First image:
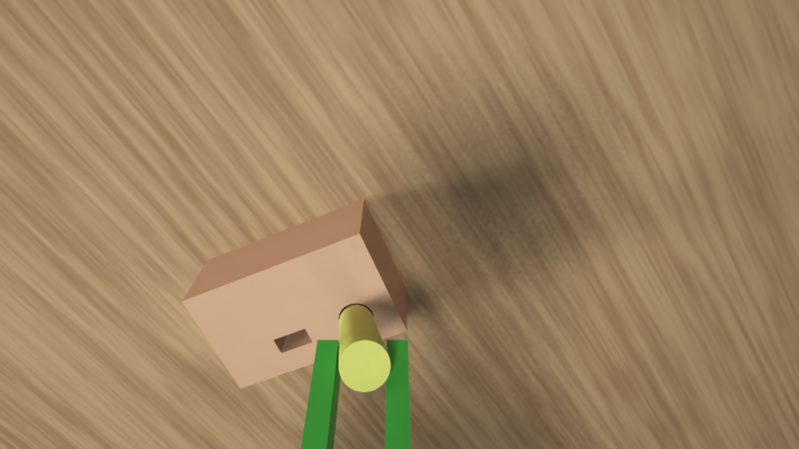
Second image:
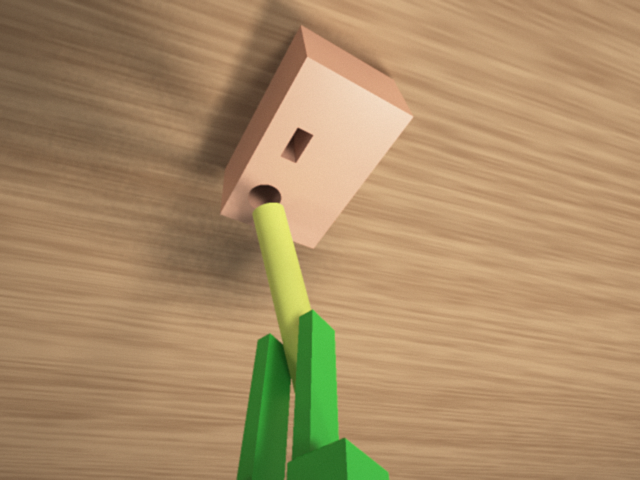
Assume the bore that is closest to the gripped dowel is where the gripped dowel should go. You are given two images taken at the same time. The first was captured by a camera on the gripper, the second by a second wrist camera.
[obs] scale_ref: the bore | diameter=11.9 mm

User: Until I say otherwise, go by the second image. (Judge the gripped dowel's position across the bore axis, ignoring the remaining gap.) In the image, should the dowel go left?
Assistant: Yes
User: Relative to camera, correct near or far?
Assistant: Near
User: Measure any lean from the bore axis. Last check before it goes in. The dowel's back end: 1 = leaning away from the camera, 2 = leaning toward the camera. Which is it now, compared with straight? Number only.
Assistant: 1
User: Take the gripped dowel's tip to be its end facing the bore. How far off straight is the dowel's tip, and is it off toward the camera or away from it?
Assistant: 23°, toward the camera
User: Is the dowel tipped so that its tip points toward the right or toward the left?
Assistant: Its tip points toward the left.
